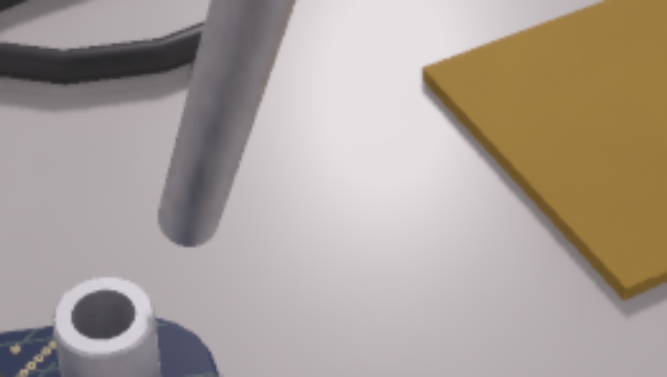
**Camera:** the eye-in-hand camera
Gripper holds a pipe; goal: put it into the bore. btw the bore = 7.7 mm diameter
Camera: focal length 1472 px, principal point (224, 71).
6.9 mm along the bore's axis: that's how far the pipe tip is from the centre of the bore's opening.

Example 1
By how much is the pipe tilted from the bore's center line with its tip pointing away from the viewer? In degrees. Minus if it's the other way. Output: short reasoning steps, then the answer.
Tip at (188, 217)
30 mm back along its center line: (222, 103)
If it were straight, that would be at (175, 25)
The difference has a component of 66.4 px toward the viewer
At about 6.29 px/mm, that's 66.4 / 6.29 = 10.6 mm
Its top leans asin(10.6 / 30) = 21° that way, so its tip points away from the viewer
So: 21
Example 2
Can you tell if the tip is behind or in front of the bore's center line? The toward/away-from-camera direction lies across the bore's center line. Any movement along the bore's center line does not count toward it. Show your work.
Tip at (188, 217), bore at (103, 314)
Gap along the axis ≈ 6.9 mm
Pushed straight in, it lands at (190, 256)
Its miss has a component of 48.9 px away from the viewer
Scale that way ≈ 6.33 px/mm
Offset = 48.9 / 6.33 = 7.7 mm
So: behind
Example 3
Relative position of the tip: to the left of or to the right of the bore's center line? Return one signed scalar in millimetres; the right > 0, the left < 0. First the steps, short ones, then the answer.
Tip at (188, 217), bore at (103, 314)
Gap along the axis ≈ 6.9 mm
Pushed straight in, it lands at (190, 256)
Its miss has a component of 92.6 px to the right
Scale that way ≈ 8.28 px/mm
Offset = 92.6 / 8.28 = 11.2 mm
So: 11.2
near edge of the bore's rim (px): (105, 340)
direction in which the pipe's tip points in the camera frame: [-0.14, 0.48, 0.87]
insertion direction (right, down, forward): [0.03, 0.75, 0.66]
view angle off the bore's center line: 40°
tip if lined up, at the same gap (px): (98, 276)
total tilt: 22°
